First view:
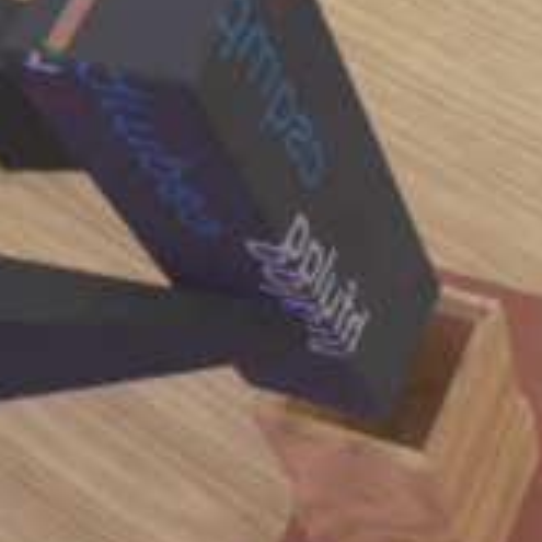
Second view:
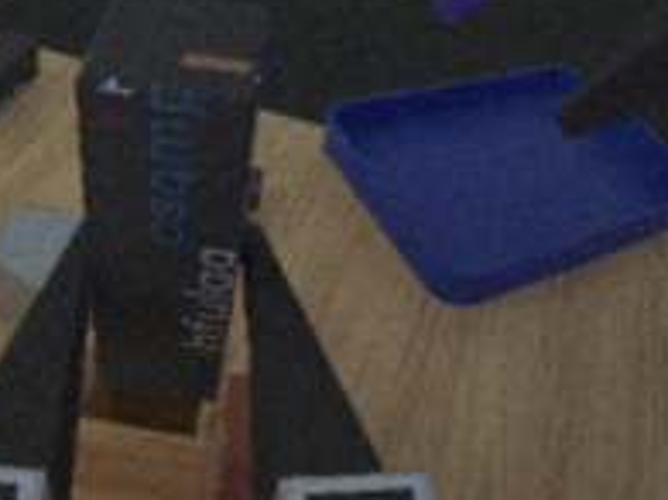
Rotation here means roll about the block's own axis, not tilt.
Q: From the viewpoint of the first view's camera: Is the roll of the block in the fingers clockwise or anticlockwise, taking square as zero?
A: Clockwise

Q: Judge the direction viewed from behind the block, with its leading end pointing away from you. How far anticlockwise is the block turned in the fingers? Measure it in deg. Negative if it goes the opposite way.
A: -9.3

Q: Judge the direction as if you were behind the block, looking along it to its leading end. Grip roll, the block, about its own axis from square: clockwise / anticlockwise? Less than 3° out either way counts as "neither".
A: Clockwise
